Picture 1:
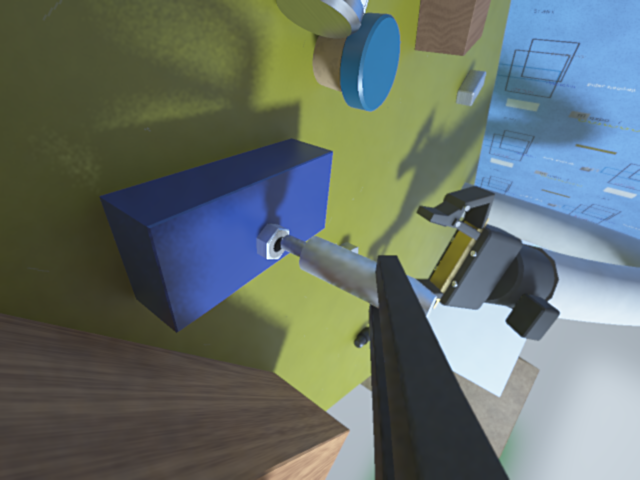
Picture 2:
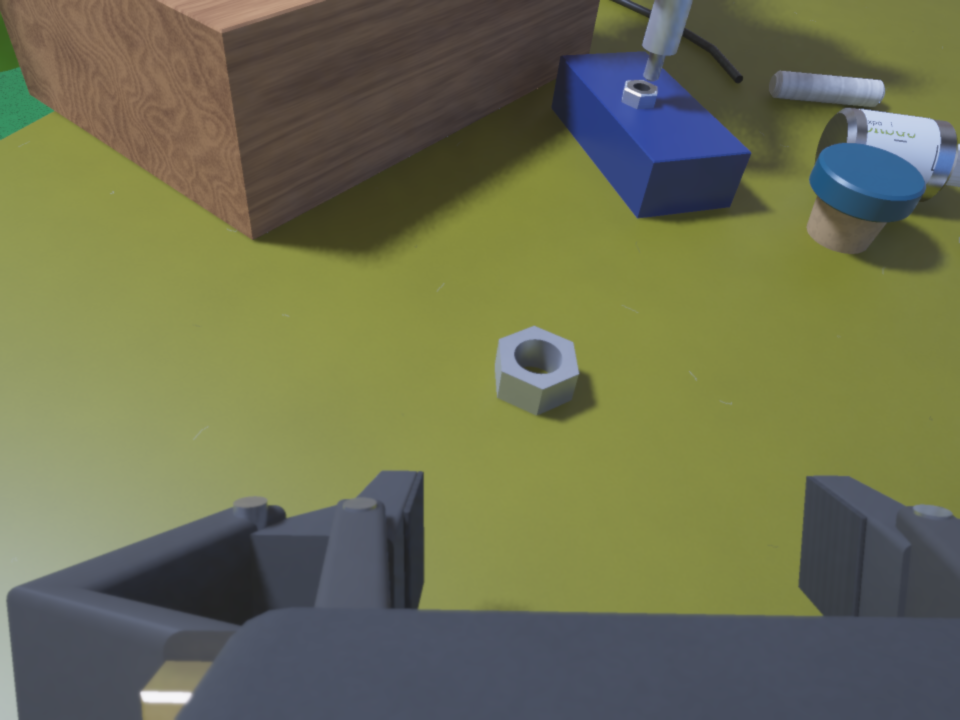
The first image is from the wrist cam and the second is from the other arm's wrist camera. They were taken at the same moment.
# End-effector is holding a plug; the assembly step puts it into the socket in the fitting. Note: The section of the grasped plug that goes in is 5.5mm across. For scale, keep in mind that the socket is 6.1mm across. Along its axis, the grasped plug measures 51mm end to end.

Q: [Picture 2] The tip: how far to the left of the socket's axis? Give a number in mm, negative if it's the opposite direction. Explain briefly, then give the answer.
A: Tip at (650, 79), socket at (641, 87)
Gap along the axis ≈ 2.7 mm
Pushed straight in, it lands at (648, 86)
Its miss has a component of 6.3 px to the right
Scale that way ≈ 2.86 px/mm
Offset = 6.3 / 2.86 = 2.2 mm
So: -2.2
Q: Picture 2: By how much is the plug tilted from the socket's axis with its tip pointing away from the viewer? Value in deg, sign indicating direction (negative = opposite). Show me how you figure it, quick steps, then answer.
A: Tip at (650, 79)
20 mm back along its center line: (667, 20)
If it were straight, that would be at (666, 20)
The difference has a component of 0.3 px away from the viewer
At about 1.11 px/mm, that's 0.3 / 1.11 = 0.3 mm
Its rear end leans asin(0.3 / 20) = 1° that way, so its tip points toward the viewer
So: -1
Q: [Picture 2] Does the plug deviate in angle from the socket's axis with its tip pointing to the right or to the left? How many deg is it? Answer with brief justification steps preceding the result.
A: Tip at (650, 79)
20 mm back along its center line: (667, 20)
If it were straight, that would be at (666, 20)
The difference has a component of 1.6 px to the right
At about 3.04 px/mm, that's 1.6 / 3.04 = 0.5 mm
Its rear end leans asin(0.5 / 20) = 1° that way, so its tip points to the left
So: 1 deg left
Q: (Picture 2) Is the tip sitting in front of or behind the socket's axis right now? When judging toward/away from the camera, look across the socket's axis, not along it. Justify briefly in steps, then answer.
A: Picture 2: tip at (650, 79), socket at (641, 87)
Picture 1: tip at (284, 241), socket at (279, 244)
Let g be the gap along the axis, d the offset away from picture 2's camera, and s the offset to the right in picture 2
s ≈ 2.2 mm
In picture 2 it looks 3.2 mm out along the axis: 0.92 g + 0.4 d = 3.2
In picture 1 it looks 1.0 mm out along the axis: 0.85 g - 0.52 d - 0.09 s = 1.0
Solving: g = 2.6 mm, d = 2.0 mm
So: behind
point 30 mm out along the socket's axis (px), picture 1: (352, 282)
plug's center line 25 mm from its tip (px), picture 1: (347, 270)
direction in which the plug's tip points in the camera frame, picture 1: [-0.82, -0.36, 0.45]
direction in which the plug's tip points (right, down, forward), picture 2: [-0.12, 0.70, 0.71]
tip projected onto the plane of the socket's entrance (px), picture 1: (278, 238)
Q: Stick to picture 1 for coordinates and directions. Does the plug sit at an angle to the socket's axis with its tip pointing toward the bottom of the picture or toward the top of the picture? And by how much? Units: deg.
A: 1 deg down
